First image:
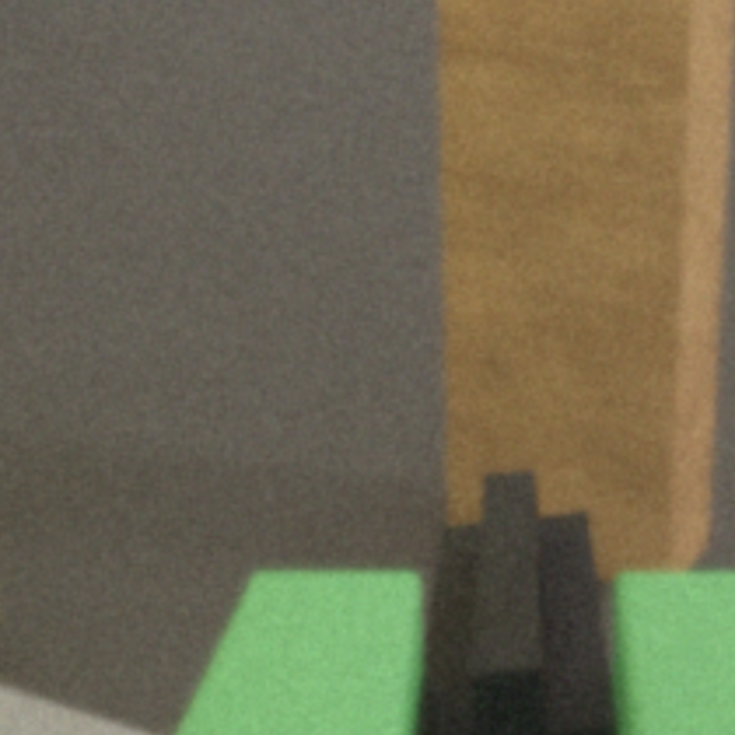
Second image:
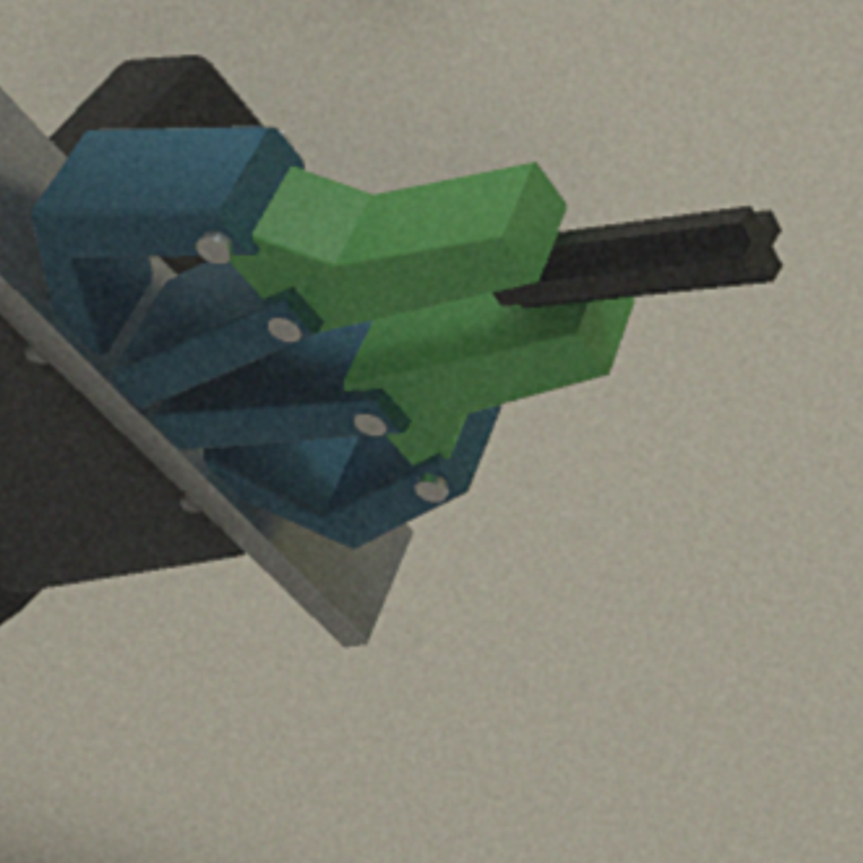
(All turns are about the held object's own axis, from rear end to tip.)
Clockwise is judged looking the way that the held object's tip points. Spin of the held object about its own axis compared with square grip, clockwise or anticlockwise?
anticlockwise
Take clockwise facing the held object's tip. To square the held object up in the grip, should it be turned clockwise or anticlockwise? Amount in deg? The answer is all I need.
anticlockwise, 6°
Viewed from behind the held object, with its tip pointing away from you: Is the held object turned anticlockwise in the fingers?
yes
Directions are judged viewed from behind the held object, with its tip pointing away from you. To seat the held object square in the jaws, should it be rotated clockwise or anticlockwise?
clockwise
